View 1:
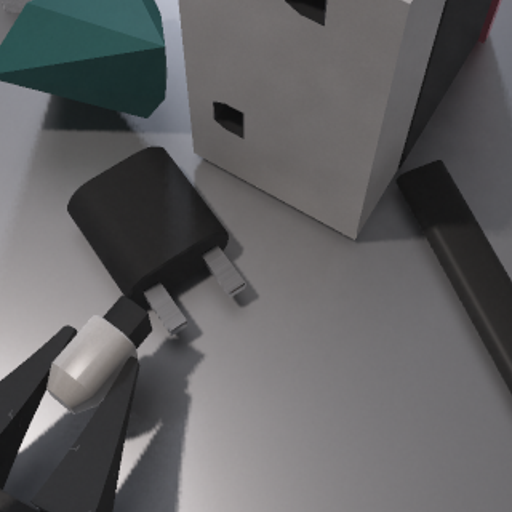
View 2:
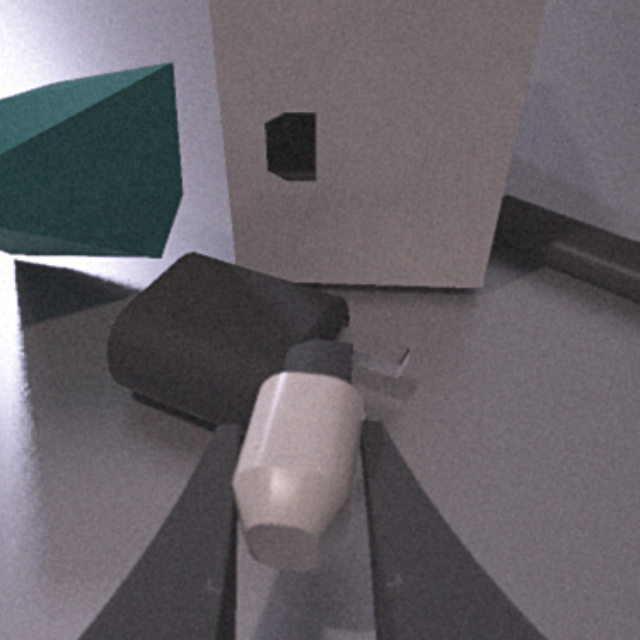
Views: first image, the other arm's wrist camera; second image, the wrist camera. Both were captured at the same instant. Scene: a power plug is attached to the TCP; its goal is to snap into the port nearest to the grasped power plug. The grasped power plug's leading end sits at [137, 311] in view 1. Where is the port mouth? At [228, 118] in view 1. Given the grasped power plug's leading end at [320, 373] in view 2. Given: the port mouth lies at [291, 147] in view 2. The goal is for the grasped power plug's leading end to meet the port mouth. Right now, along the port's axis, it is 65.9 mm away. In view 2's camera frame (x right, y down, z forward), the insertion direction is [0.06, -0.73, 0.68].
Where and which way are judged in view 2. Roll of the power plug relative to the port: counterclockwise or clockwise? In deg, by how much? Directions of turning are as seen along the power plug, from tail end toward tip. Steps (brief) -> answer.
Across its tip, its midline runs from [289, 370] to [351, 376]
Matched to the port, that would run from [289, 369] to [351, 376]
So it's rolled about 0°
So: 0°
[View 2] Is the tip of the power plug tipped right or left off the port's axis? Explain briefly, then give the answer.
Tip at [320, 373]
30 mm back along its center line: [287, 529]
If it were straight, that would be at [309, 531]
The difference has a component of 22.7 px left
At about 7.58 px/mm, that's 22.7 / 7.58 = 3.0 mm
Its tail end leans asin(3.0 / 30) = 6° that way, so its tip points right
So: right
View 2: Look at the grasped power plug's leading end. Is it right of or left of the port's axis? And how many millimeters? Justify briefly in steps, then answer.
Tip at [320, 373], port at [291, 147]
Gap along the axis ≈ 65.9 mm
Pushed straight in, it lands at [334, 172]
Its miss has a component of 46.0 px right
Scale that way ≈ 4.44 px/mm
Offset = 46.0 / 4.44 = 10.4 mm
So: right, 10.4 mm
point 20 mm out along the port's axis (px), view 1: [194, 166]
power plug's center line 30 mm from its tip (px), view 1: [67, 393]
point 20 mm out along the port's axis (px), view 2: [283, 194]
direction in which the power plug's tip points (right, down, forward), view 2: [0.16, -0.72, 0.67]
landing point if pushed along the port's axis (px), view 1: [255, 141]
